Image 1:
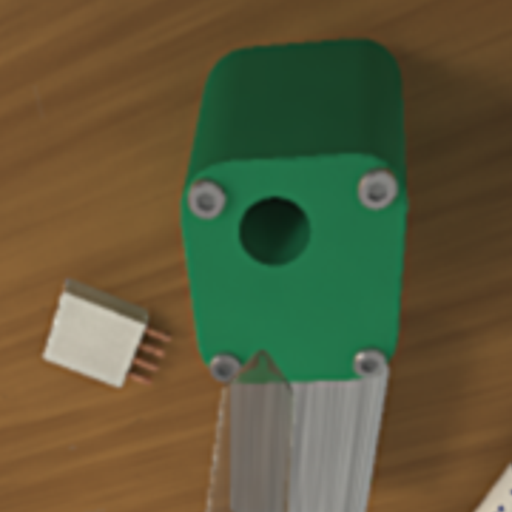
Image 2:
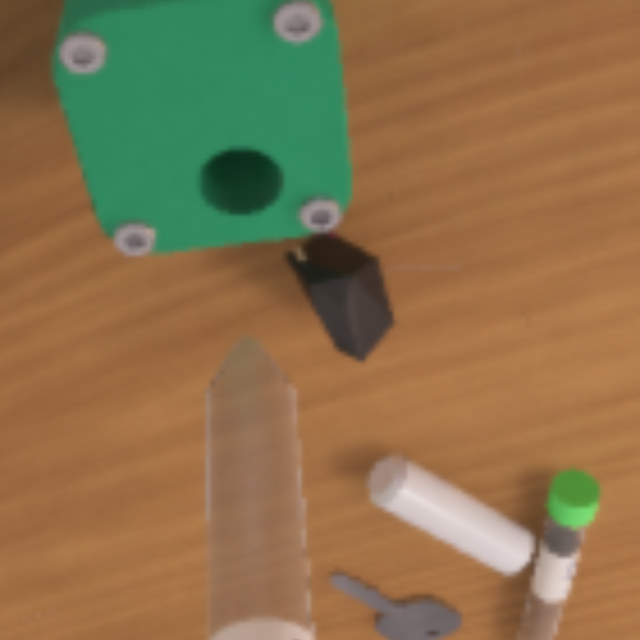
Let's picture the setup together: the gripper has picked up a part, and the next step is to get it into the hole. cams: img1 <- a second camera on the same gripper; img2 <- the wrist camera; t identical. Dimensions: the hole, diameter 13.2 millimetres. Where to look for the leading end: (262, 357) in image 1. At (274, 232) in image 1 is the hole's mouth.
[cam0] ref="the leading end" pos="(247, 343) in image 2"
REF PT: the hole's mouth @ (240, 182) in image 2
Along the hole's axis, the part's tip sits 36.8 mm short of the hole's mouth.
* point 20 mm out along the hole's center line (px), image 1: (268, 298)
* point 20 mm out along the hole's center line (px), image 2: (244, 261)
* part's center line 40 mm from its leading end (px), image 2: (258, 589)
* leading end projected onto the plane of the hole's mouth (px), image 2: (240, 186)
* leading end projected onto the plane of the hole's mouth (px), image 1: (274, 228)
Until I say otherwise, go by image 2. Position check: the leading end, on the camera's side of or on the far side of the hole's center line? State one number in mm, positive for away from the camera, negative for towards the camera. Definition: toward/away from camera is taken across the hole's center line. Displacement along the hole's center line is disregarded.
1
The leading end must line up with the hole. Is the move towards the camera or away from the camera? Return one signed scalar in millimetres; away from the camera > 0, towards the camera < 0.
-1
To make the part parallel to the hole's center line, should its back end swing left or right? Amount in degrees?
0°
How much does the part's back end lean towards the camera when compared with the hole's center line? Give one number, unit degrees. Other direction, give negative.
0
